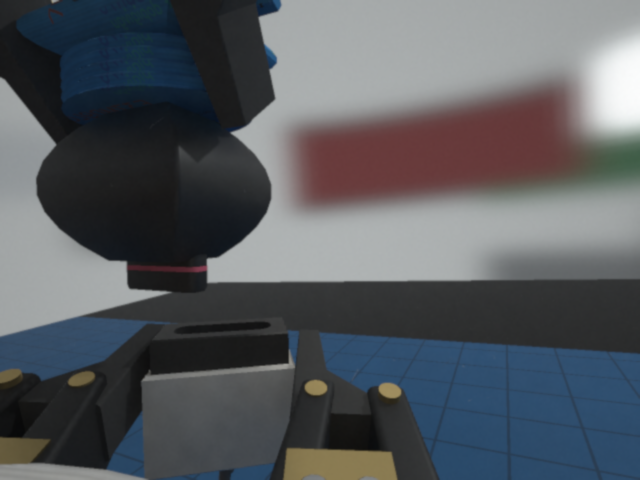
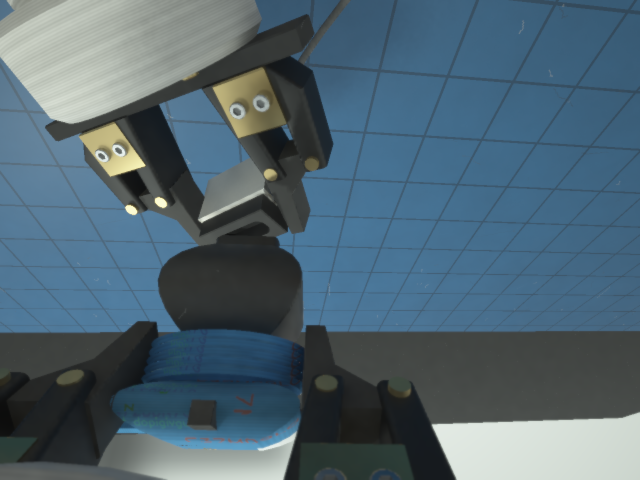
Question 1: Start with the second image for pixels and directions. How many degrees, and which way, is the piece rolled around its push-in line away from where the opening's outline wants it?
34° clockwise.
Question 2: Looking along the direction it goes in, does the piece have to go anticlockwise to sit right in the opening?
Yes
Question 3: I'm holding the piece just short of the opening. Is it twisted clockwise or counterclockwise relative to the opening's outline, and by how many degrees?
Clockwise, 34 degrees.
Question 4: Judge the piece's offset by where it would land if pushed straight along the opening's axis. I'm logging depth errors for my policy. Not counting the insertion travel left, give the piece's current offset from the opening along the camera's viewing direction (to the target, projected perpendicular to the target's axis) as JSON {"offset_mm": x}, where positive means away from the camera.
{"offset_mm": -14}
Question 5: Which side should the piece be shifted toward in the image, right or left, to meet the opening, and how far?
Left, 3 mm
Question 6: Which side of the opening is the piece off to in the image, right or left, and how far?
Right, 3 mm
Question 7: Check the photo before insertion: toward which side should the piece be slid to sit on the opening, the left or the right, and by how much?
The left, 3 mm
